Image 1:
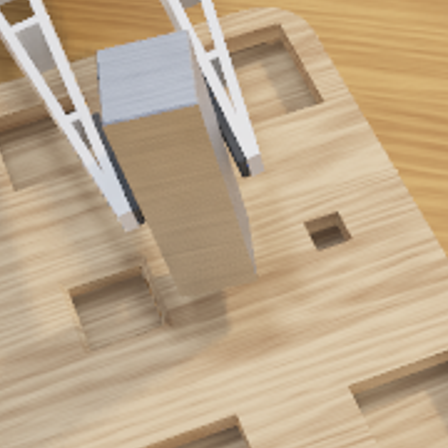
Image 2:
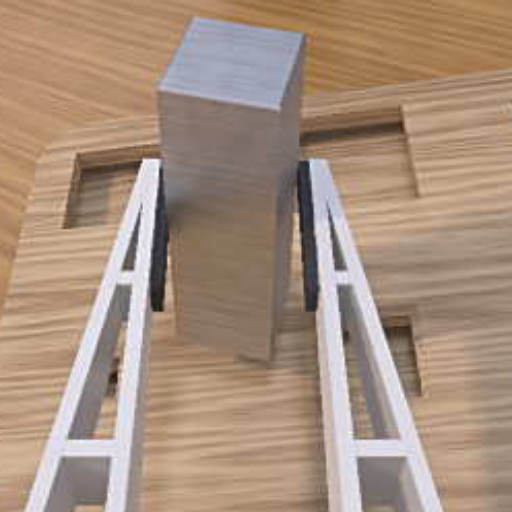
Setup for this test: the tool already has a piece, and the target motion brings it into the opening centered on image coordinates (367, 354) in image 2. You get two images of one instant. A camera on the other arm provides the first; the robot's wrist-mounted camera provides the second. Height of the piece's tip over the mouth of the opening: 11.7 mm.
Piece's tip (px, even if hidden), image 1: (215, 257)
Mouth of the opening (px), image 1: (115, 302)
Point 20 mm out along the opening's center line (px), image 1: (103, 255)
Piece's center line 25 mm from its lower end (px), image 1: (192, 198)
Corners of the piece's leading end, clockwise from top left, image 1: (176, 234), (247, 219), (256, 281), (183, 296)
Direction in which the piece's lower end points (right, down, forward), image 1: [0.18, 0.40, 0.90]
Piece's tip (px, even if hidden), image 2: (234, 314)
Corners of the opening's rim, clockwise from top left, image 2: (317, 319), (409, 310), (423, 392), (323, 400)
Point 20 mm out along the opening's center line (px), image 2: (361, 297)
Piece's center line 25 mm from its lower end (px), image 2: (234, 234)
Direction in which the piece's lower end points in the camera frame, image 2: [0.00, 0.71, 0.71]
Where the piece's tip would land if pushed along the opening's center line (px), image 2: (243, 345)
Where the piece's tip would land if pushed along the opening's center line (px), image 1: (218, 284)
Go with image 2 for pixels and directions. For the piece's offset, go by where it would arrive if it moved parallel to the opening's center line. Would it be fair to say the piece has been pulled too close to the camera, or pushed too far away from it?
pushed
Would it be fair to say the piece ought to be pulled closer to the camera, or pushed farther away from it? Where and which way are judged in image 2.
pulled
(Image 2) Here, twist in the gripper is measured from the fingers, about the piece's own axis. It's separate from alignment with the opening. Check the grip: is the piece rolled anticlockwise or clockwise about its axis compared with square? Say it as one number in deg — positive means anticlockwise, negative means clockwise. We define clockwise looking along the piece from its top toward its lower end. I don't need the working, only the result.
-14
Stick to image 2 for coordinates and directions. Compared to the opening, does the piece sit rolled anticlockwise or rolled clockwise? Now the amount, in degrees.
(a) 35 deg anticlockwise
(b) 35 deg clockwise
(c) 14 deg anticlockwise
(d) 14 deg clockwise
d
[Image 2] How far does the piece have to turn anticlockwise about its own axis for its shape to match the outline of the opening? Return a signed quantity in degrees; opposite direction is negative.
+14
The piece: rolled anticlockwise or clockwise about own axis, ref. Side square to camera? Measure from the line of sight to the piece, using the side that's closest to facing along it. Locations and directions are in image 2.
Clockwise
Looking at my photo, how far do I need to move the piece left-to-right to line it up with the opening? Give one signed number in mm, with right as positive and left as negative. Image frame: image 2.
+26 mm
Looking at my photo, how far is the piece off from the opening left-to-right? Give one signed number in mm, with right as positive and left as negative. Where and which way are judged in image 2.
-26 mm
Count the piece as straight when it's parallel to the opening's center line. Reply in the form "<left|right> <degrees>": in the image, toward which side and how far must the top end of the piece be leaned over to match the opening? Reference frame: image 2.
left 9
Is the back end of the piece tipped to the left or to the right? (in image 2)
right
